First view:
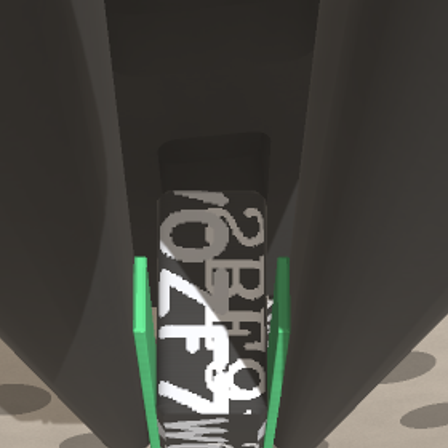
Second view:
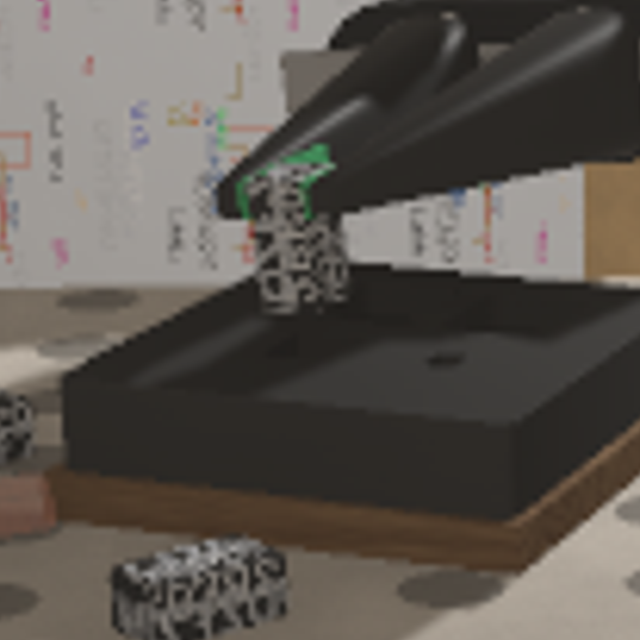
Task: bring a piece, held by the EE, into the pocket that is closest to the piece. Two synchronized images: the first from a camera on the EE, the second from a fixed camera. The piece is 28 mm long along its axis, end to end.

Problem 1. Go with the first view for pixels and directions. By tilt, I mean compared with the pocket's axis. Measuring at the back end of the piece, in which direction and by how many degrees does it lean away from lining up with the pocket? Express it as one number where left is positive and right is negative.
+6°
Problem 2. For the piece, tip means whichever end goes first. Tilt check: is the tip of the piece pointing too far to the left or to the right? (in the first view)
right
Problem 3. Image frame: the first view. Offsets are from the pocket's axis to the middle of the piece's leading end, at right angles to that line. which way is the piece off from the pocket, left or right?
left
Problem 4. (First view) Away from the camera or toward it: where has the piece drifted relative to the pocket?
Toward it
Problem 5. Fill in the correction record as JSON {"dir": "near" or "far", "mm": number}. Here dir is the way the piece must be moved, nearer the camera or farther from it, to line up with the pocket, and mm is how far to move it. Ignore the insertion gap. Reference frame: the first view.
{"dir": "far", "mm": 2.8}
